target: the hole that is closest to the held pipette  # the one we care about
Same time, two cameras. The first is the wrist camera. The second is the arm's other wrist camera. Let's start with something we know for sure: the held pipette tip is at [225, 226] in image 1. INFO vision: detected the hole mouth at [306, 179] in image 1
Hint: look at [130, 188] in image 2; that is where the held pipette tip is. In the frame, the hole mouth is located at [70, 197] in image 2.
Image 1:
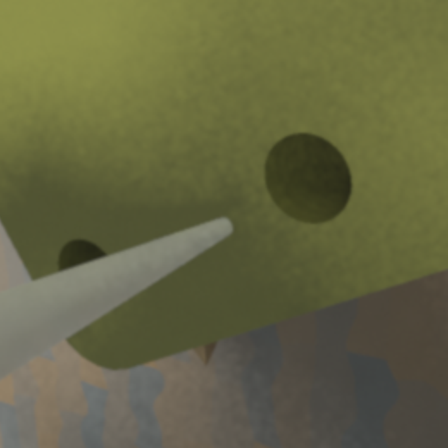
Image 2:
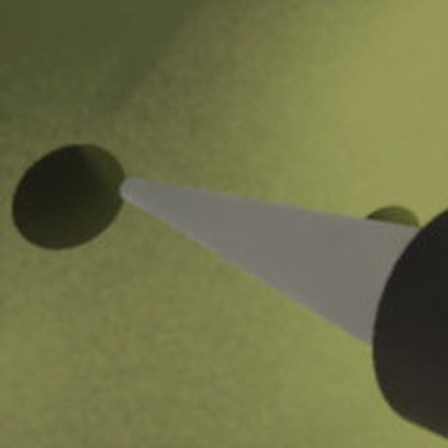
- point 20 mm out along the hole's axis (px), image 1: [215, 241]
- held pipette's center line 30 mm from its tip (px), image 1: [39, 315]
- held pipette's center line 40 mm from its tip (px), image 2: [385, 283]
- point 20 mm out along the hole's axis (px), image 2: [145, 264]
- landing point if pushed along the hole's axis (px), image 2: [88, 153]
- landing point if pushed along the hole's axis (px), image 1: [276, 192]

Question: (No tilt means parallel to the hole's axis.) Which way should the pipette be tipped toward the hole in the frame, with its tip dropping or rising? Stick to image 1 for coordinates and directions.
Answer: rising

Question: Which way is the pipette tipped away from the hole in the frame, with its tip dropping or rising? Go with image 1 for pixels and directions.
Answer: dropping

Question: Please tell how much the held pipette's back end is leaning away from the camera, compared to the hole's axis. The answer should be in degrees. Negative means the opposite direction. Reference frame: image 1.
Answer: 7

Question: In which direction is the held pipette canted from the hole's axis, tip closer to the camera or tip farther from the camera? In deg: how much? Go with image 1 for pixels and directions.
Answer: closer, 7°

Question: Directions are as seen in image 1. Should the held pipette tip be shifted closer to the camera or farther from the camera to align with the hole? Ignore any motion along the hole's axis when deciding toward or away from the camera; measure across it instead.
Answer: closer

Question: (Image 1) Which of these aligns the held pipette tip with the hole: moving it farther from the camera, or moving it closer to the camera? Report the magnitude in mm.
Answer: closer, 4.9 mm

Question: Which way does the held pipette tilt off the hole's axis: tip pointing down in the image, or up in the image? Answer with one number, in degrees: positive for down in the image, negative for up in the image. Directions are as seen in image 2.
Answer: 5
